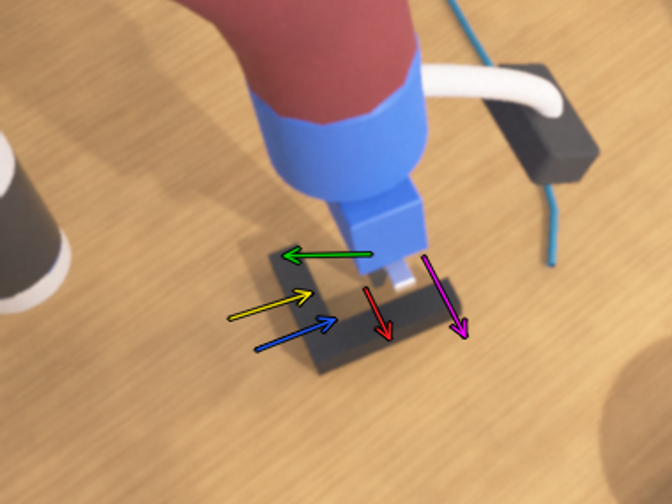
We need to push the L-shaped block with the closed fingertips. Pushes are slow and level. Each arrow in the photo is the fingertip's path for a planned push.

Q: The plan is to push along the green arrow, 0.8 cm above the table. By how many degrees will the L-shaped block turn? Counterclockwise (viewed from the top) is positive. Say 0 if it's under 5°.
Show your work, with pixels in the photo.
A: The push goes from (370, 254) to (284, 255).
In the photo, it goes mostly left.
The center of mass is at (351, 313).
The push's line passes above the center of mass.
Pushing left, above the center of mass, turns it counterclockwise.
Answer: 11
